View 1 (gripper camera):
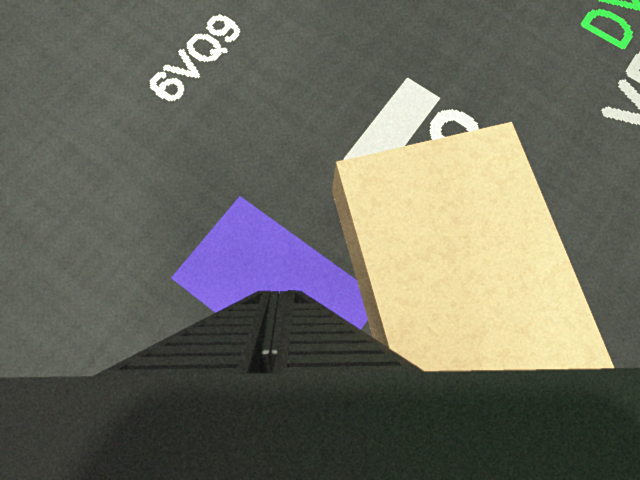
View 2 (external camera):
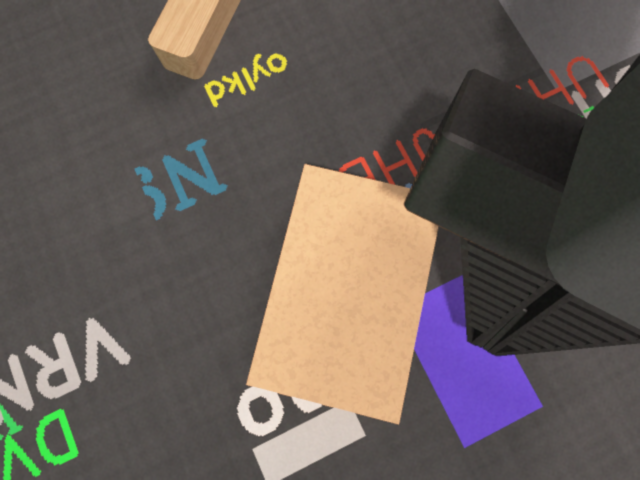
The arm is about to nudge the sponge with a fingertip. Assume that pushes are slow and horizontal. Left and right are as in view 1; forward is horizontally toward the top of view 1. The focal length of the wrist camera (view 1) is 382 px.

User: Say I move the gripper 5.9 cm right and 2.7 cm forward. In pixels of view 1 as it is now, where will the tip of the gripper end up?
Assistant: (456, 218)

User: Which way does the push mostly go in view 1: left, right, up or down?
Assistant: right

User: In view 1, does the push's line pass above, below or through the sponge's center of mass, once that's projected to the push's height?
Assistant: Above it

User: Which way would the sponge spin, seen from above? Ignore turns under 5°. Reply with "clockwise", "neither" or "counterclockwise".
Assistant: clockwise
